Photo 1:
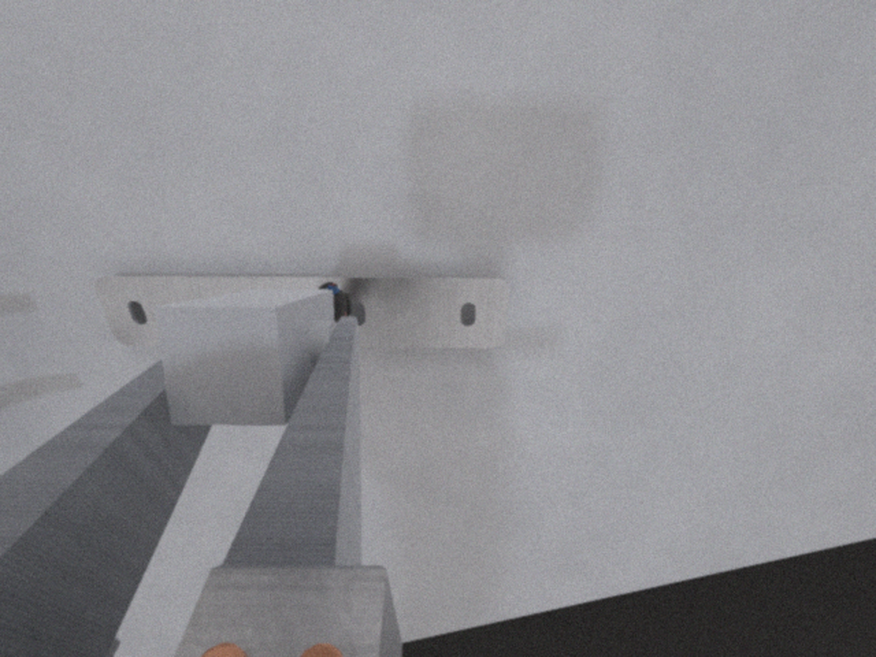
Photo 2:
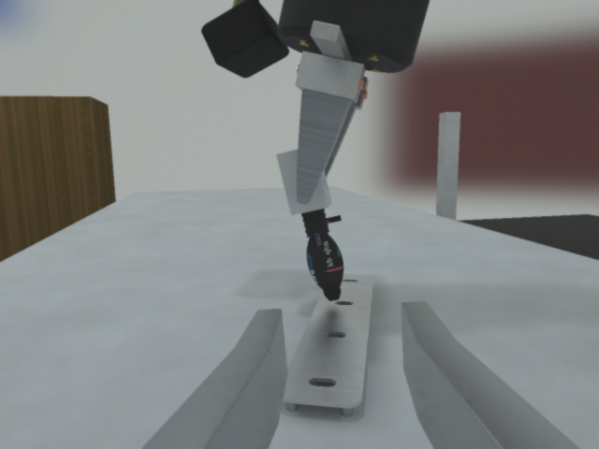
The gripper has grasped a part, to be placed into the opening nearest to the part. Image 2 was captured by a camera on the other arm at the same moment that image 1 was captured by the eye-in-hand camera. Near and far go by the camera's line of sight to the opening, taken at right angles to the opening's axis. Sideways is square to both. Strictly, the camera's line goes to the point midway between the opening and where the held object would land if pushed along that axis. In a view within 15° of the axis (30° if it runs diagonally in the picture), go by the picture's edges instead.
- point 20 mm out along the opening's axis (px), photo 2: (344, 270)
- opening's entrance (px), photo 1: (357, 314)
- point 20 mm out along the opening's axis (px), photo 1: (347, 334)
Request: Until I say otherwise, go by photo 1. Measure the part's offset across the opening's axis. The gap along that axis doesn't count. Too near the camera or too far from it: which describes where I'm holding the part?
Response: Too near the camera.
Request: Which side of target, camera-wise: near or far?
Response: Near.
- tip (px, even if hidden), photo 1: (345, 304)
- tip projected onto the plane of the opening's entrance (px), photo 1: (347, 301)
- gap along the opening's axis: 3.2 mm
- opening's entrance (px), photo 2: (344, 303)
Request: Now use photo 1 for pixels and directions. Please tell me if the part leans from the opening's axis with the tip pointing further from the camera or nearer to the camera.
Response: further
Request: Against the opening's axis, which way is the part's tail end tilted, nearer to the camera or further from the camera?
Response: nearer
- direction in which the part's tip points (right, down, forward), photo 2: [0.24, 0.96, 0.11]
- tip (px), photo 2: (334, 299)
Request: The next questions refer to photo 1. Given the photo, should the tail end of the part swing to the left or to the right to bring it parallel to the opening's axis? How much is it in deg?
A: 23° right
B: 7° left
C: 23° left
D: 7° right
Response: D
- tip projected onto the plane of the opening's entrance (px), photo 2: (334, 304)
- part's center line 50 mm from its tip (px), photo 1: (302, 326)
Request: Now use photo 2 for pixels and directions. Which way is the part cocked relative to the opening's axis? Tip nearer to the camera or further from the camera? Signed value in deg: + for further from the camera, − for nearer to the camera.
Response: -1
